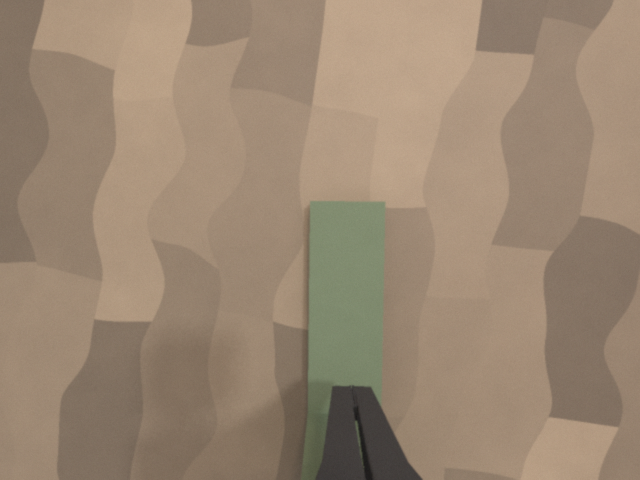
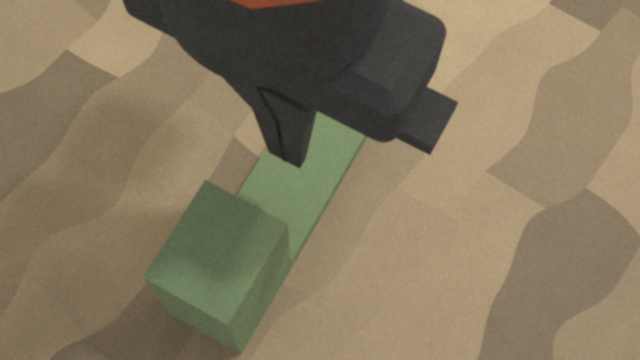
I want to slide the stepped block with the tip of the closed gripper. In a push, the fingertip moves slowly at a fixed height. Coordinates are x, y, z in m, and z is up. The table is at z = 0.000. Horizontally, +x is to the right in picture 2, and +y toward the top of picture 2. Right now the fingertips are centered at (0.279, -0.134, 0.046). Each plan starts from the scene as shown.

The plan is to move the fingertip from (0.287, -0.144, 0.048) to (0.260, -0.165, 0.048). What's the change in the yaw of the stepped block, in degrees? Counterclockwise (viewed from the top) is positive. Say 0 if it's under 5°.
0

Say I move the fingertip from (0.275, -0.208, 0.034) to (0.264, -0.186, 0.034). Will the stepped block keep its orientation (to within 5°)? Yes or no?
No

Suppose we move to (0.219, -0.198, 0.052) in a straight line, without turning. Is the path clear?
No

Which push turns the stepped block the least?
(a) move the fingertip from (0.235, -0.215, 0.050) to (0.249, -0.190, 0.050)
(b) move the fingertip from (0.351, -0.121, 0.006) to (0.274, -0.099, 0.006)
(a)

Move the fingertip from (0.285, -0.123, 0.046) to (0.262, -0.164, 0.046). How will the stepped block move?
It slides along with almost no turn.

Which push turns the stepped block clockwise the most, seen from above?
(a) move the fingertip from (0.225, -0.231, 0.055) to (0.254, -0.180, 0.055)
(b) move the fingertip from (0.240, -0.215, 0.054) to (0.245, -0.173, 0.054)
(b)

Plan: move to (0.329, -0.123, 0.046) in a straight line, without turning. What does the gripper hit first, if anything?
Nothing

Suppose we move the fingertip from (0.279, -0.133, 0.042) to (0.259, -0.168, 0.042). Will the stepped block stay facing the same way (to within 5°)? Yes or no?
Yes

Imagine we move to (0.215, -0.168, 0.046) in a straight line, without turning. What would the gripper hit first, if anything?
The stepped block

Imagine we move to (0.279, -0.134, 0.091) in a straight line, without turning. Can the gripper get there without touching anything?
Yes.

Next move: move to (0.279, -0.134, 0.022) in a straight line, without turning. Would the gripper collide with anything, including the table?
No

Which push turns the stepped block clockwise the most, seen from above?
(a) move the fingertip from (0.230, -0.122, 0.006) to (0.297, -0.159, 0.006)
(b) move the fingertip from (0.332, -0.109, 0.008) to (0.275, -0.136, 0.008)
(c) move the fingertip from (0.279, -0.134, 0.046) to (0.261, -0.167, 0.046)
(a)
